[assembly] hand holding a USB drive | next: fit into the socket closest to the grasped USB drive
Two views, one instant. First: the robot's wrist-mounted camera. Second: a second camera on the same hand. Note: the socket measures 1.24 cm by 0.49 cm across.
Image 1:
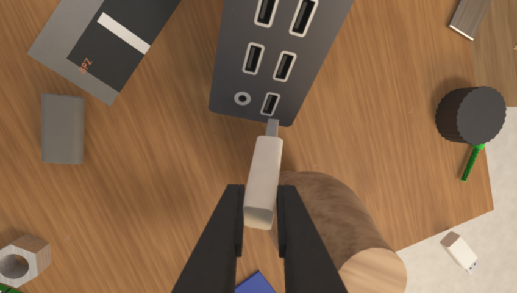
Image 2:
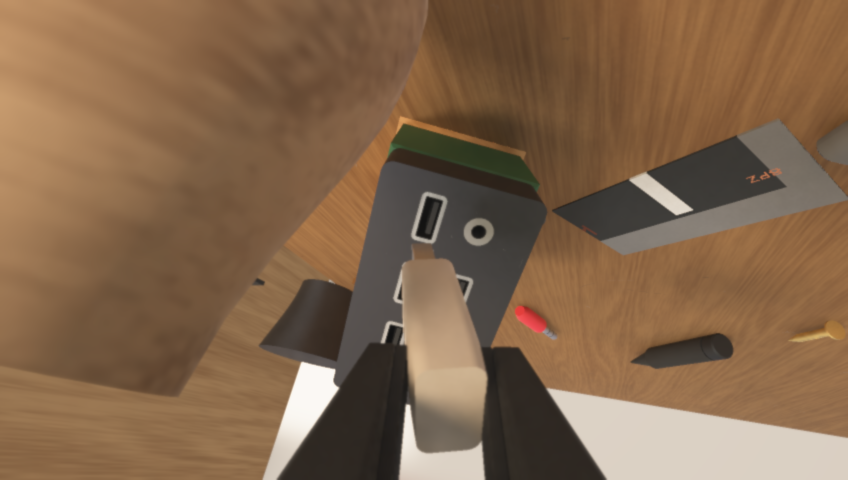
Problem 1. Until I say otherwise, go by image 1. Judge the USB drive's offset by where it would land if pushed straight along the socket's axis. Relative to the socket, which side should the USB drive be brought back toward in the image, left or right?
Left

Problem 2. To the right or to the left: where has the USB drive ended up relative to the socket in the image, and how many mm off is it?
To the right, 1 mm

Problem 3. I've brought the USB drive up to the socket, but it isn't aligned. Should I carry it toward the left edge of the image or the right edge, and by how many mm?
The left edge, 1 mm

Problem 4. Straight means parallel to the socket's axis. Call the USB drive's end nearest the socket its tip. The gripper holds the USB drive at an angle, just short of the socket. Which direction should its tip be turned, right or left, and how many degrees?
Left, 8.7 degrees

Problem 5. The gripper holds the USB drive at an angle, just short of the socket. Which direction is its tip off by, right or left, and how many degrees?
Right, 8.7 degrees

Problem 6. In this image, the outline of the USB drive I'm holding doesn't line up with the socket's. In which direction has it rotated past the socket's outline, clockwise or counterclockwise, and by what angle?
Counterclockwise, 15.0°.

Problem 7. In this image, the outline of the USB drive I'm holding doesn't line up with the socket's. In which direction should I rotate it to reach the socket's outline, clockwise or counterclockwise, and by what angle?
Clockwise, 15.0°.

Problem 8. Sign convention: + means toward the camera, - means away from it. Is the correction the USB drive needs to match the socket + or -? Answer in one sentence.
The correction is -.

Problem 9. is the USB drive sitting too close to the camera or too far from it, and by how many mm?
too close to the camera, 3 mm
